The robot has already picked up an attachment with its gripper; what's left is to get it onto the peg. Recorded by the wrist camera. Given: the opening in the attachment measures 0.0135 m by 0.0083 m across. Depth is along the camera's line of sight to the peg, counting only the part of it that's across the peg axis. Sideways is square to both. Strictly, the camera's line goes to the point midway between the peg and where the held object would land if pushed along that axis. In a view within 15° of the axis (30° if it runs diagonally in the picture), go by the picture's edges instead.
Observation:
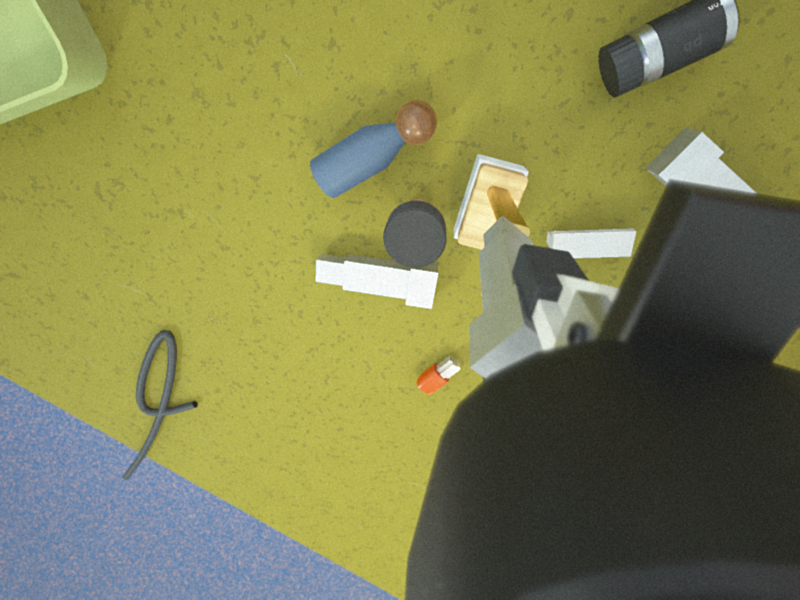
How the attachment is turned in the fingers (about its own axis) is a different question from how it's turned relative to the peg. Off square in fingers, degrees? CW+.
+30°

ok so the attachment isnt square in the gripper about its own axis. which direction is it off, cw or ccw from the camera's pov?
cw

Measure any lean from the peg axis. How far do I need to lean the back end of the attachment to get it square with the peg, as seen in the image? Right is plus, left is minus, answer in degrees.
4°

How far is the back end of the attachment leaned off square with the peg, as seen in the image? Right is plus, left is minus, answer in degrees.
-4°

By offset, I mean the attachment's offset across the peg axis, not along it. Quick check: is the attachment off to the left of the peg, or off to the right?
It's off to the left.

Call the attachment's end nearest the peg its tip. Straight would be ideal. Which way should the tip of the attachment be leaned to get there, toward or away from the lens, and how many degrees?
Away from the lens, 2°

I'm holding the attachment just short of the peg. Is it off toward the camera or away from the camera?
It's off toward the camera.

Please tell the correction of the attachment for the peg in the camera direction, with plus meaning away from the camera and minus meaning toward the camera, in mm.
+4.4 mm

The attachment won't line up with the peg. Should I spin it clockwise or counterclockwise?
Spin it 24° counterclockwise.

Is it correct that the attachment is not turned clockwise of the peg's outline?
No

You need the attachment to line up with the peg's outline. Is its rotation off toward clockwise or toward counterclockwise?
It's off toward clockwise.
